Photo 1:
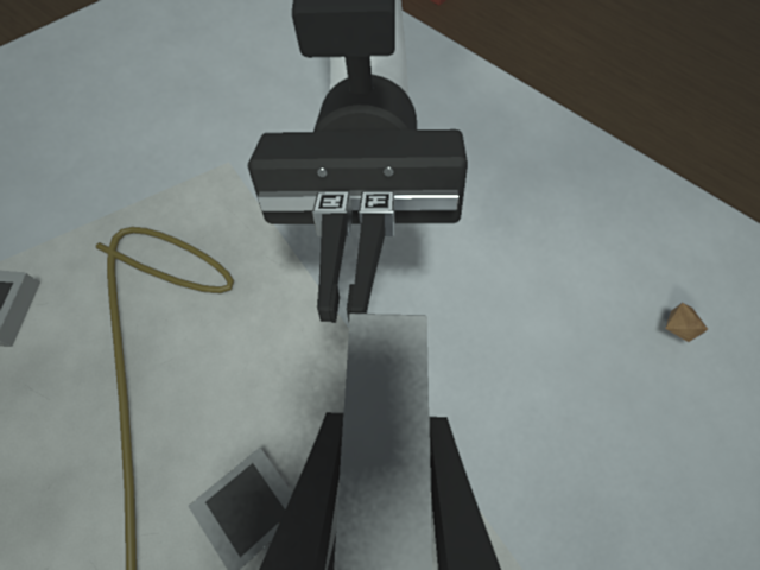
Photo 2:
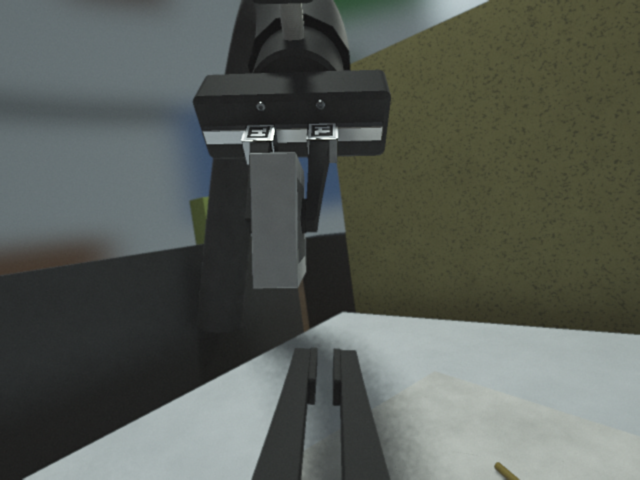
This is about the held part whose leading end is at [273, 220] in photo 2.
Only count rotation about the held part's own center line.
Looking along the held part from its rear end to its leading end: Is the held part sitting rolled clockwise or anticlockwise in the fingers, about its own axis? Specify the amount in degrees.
0°
